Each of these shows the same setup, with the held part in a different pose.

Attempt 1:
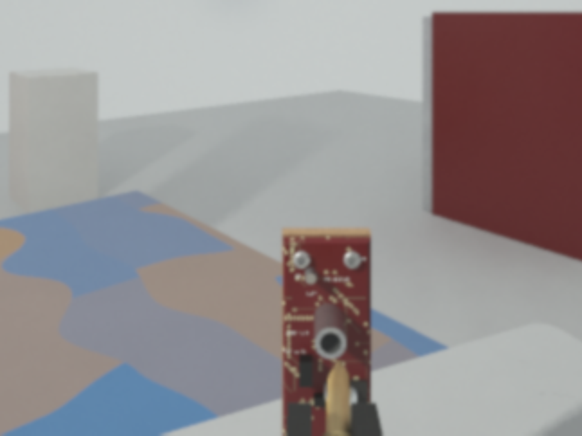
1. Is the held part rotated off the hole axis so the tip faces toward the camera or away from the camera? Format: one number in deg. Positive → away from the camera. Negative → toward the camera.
2

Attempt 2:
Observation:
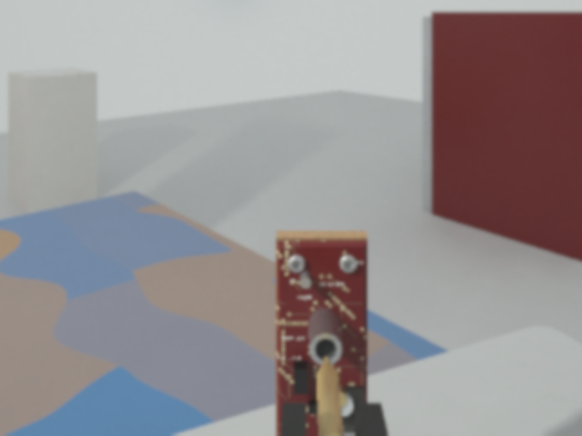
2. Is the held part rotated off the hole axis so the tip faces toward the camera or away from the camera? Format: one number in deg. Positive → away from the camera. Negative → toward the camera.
0
